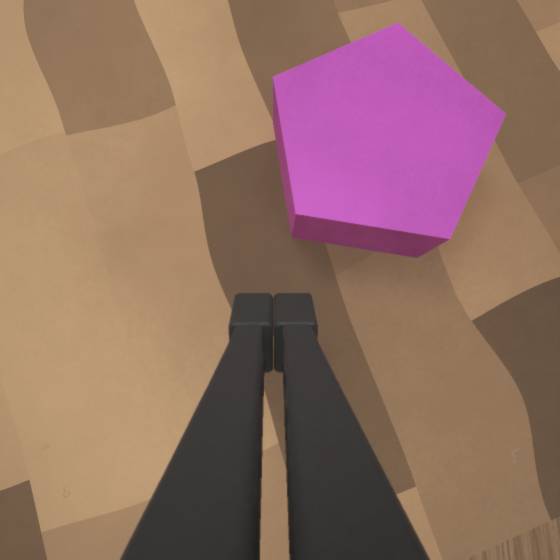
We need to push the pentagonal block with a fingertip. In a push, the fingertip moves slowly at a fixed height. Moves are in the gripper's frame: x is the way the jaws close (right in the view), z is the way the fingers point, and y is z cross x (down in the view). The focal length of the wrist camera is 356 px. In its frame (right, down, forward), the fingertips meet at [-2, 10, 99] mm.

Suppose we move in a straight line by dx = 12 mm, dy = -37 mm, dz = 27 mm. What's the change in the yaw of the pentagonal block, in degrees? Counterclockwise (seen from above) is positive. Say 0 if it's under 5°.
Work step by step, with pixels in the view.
The push goes from [273, 315] to [312, 163].
In the view, it goes mostly up.
The center of mass is at [373, 150]. Projected to the push's height, it's at [379, 140].
The push's line passes left of the center of mass.
Pushing up, left of the center of mass, turns it clockwise.
Answer: -16
